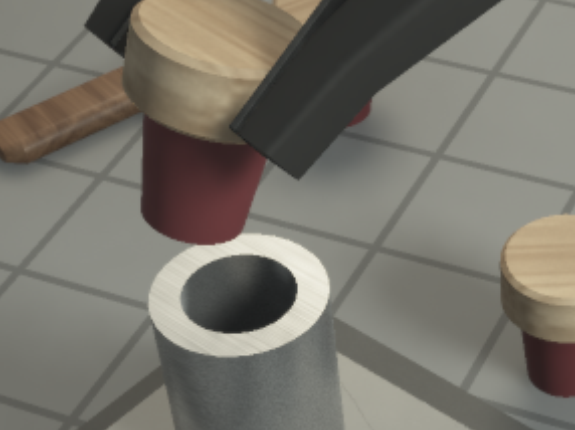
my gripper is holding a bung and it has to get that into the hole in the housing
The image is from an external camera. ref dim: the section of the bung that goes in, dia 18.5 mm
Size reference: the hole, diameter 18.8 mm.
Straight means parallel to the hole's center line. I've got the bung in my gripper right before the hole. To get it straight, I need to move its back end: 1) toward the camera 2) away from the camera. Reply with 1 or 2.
1
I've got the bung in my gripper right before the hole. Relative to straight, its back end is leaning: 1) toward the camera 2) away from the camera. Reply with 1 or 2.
2
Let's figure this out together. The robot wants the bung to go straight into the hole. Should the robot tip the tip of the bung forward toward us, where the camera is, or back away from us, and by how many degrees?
Back away from us, 6 degrees.
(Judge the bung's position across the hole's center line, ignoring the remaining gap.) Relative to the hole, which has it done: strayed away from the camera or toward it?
toward
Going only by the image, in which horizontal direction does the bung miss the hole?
Leftward
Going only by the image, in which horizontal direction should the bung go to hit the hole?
Rightward
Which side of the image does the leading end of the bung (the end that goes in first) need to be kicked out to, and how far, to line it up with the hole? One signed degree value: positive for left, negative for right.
-17°
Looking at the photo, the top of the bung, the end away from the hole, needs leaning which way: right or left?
left
